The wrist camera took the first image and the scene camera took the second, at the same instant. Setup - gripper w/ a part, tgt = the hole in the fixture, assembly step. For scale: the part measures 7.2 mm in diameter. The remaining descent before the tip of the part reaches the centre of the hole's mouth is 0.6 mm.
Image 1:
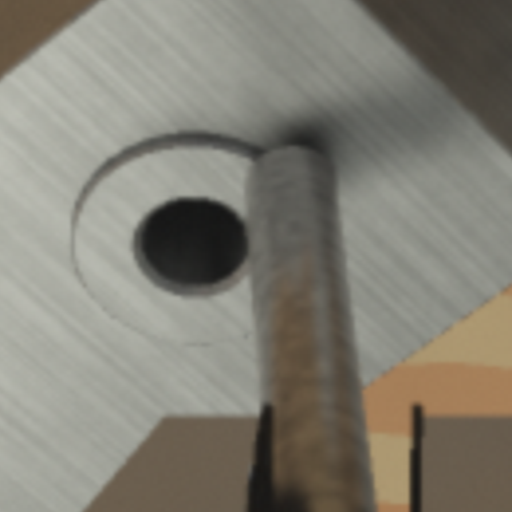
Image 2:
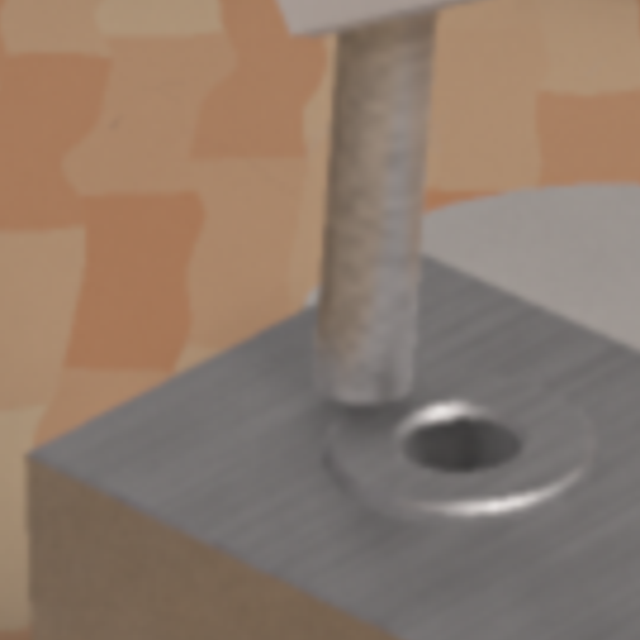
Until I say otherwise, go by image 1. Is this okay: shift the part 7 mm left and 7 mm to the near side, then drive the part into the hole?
Not yet. That move goes the wrong way. Swing the part's tail end 6° left and 4° to the near side, pivoting on its tip. Shift the part 7 mm left and 7 mm to the far side. Then push it straight in.
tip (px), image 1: (290, 182)
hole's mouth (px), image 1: (194, 247)
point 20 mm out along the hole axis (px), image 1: (174, 422)
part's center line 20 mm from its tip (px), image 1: (308, 371)
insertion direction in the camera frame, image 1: [-0.03, -0.41, 0.91]
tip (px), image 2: (361, 383)
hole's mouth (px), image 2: (460, 438)
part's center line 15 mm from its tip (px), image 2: (375, 192)
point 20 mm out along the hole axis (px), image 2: (459, 192)
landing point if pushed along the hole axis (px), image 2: (361, 391)
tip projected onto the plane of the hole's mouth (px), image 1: (290, 178)
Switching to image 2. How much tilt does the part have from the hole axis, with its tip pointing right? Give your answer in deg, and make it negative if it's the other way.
-4
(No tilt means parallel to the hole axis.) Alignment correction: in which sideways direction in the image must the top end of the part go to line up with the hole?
Left
